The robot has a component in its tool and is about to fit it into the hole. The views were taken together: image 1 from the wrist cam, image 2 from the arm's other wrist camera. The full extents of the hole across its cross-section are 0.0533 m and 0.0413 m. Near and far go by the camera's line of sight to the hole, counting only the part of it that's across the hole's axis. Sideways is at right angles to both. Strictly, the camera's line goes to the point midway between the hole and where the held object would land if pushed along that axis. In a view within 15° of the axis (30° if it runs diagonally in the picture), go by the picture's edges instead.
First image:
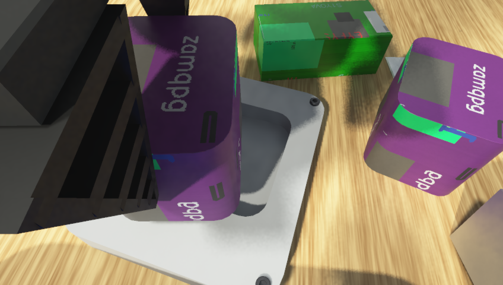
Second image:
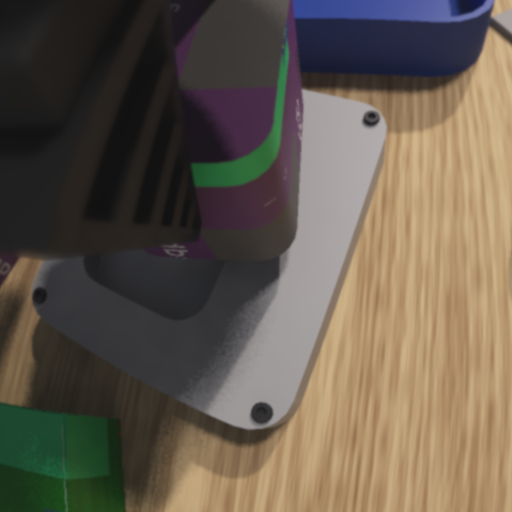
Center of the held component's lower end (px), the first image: (187, 152)
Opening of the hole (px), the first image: (232, 149)
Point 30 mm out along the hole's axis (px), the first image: (229, 98)
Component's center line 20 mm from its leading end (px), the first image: (174, 117)
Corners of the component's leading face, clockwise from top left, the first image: (147, 102), (242, 101), (239, 220), (113, 221)
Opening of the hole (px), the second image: (171, 212)
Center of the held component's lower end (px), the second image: (222, 162)
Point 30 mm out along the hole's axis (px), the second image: (124, 150)
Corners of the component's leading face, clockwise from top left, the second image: (172, 90), (305, 85), (296, 261), (129, 254)
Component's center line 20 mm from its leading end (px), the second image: (202, 111)
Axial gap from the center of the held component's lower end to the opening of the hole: 10.4 mm
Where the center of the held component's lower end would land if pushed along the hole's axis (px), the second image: (232, 183)
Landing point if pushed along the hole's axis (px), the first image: (191, 167)
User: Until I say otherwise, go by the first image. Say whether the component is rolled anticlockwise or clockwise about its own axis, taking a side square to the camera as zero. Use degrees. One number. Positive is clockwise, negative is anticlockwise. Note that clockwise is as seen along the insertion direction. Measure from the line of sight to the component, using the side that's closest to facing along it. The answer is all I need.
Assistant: 23.0
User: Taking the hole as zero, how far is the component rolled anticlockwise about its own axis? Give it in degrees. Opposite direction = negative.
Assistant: 18.5
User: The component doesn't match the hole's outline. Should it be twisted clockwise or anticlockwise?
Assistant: clockwise
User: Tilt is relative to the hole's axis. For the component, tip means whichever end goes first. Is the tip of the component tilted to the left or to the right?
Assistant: The tip is tilted to the right.
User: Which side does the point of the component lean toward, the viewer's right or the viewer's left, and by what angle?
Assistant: The viewer's right, 2.1°
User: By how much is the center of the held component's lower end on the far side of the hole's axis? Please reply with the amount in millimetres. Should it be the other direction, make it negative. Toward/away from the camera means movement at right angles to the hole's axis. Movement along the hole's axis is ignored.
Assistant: -5.5
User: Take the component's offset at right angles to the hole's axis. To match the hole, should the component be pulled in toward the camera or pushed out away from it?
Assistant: Pushed out
